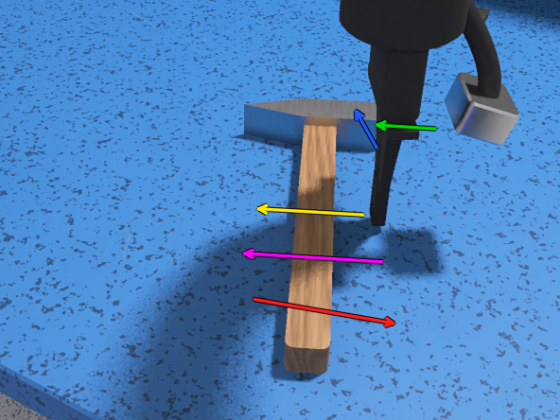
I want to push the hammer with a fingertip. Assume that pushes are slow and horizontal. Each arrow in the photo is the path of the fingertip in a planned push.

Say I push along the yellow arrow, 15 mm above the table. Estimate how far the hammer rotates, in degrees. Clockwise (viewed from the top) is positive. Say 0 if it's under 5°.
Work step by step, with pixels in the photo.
The push goes from (363, 214) to (258, 208).
In the photo, it goes mostly left.
The center of mass is at (323, 134).
The push's line passes below the center of mass.
Pushing left, below the center of mass, turns it clockwise.
Answer: 28
